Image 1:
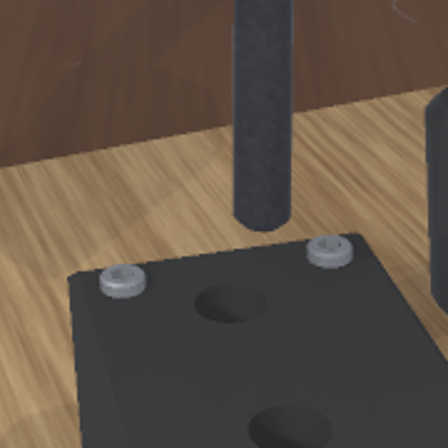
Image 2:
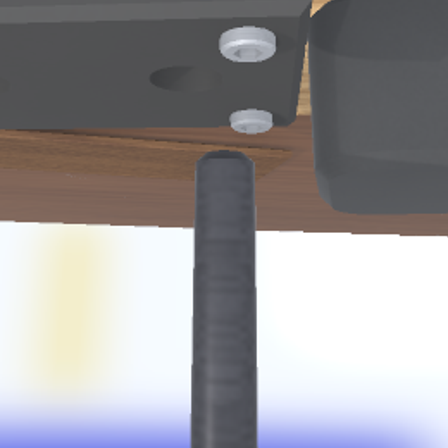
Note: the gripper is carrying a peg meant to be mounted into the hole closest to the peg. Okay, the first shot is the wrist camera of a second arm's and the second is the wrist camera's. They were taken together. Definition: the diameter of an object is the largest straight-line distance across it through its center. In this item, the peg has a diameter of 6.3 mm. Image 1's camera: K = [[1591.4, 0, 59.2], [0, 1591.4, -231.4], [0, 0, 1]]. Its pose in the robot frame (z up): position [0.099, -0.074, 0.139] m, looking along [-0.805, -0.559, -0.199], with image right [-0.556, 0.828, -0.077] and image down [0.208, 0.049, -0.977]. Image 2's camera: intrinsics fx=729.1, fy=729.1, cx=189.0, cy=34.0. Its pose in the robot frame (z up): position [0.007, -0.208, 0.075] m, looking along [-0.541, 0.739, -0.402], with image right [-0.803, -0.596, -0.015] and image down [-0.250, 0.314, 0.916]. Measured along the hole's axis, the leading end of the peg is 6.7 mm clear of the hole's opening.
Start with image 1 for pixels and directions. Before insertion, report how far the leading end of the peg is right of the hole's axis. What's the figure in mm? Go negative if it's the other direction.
4
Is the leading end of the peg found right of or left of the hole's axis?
right
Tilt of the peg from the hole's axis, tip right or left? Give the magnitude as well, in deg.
left, 3 degrees
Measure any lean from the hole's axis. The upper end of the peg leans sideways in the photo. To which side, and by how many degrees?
Right, 3°
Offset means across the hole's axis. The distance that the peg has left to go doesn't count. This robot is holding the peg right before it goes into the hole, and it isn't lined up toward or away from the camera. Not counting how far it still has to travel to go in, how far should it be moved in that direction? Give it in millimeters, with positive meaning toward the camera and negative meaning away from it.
+5 mm
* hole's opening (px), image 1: (230, 303)
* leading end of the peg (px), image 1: (261, 222)
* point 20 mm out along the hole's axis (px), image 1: (220, 128)
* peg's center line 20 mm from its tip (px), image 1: (263, 48)
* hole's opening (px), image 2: (186, 79)
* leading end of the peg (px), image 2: (225, 154)
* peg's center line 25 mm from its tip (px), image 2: (224, 419)
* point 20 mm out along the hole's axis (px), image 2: (183, 282)
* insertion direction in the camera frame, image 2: [0.01, -0.92, 0.40]
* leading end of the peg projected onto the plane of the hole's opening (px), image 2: (224, 93)
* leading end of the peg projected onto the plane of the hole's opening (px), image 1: (264, 279)
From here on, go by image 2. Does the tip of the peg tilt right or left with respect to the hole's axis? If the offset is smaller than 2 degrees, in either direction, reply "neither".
neither
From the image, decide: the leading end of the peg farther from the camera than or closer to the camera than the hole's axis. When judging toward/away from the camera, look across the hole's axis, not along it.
farther
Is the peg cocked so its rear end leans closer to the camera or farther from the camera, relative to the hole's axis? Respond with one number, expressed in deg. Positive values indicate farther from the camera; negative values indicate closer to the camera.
3
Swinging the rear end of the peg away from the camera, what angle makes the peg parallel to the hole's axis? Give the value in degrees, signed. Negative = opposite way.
-3
